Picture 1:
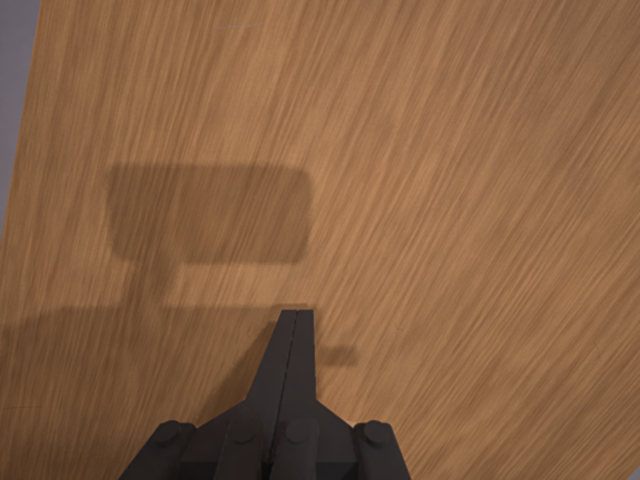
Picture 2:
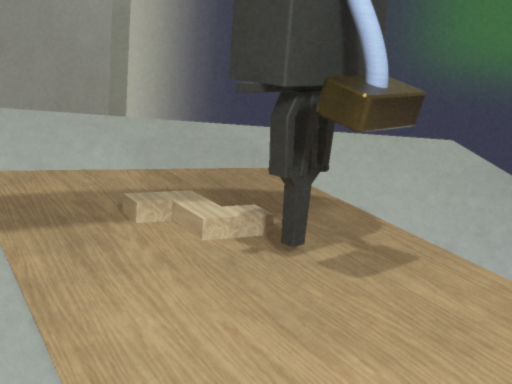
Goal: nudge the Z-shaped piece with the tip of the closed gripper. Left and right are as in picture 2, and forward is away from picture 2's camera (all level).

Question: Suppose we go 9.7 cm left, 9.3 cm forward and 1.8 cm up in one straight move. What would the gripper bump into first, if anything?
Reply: The Z-shaped piece
